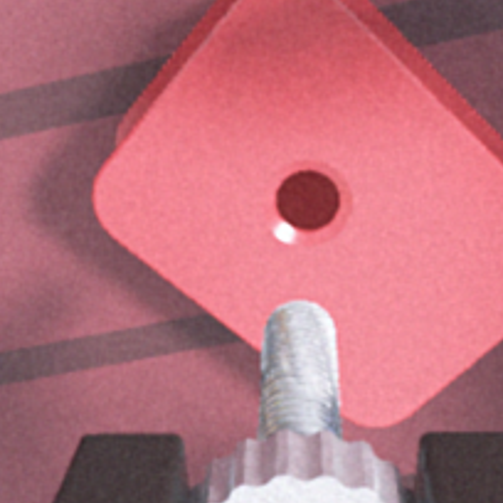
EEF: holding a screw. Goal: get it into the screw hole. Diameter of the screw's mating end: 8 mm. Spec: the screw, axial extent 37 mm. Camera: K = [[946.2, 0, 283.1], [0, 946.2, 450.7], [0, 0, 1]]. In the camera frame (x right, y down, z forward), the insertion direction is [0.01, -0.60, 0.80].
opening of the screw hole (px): (307, 204)
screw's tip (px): (298, 331)
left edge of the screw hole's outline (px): (274, 204)
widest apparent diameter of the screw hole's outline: 67 px
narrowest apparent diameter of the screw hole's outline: 63 px
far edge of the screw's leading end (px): (299, 361)
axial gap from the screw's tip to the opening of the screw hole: 35.1 mm
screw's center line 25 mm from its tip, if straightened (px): (299, 473)
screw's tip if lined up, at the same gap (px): (310, 330)
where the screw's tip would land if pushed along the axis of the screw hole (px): (298, 204)
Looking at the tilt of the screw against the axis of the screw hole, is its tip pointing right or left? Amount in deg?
left, 0.2 deg
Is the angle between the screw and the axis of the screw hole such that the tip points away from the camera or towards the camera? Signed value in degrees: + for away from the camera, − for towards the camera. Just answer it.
-0.1
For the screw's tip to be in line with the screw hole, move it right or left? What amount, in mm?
right, 1.3 mm
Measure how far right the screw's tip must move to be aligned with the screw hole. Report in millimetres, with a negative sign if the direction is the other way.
1.3
